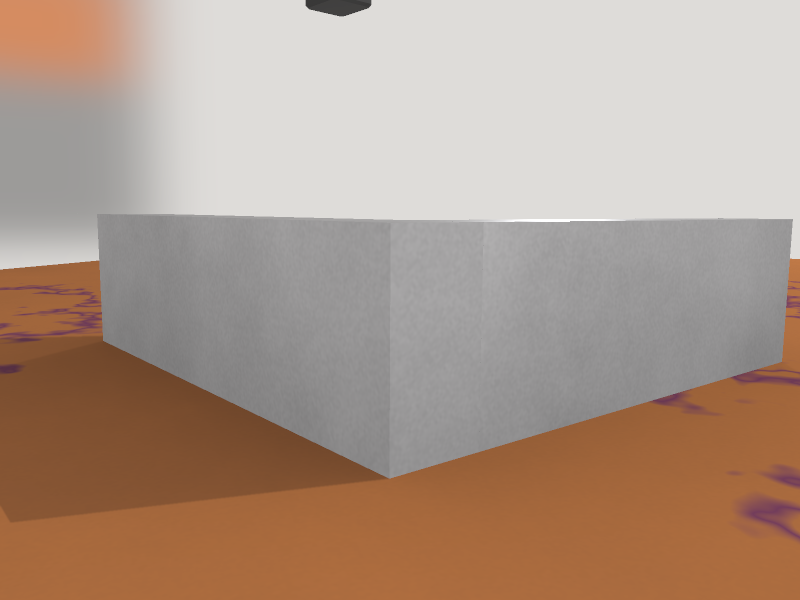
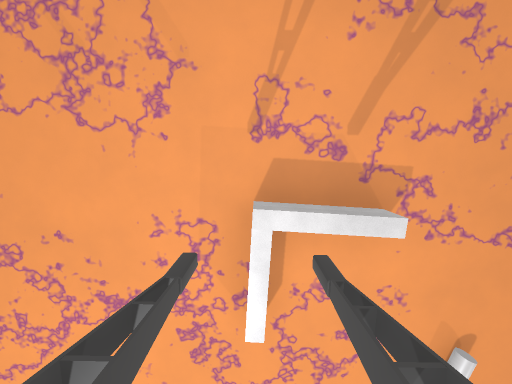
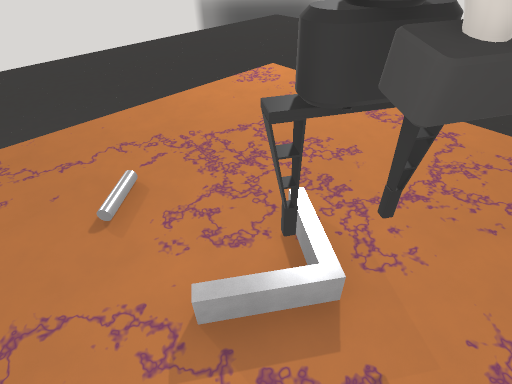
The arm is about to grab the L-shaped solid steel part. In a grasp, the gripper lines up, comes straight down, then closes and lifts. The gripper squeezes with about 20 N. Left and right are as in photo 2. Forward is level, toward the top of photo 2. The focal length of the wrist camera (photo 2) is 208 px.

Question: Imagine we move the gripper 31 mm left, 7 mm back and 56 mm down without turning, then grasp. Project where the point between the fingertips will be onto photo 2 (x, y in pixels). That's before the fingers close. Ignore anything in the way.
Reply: (220, 238)

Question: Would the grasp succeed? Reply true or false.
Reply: false
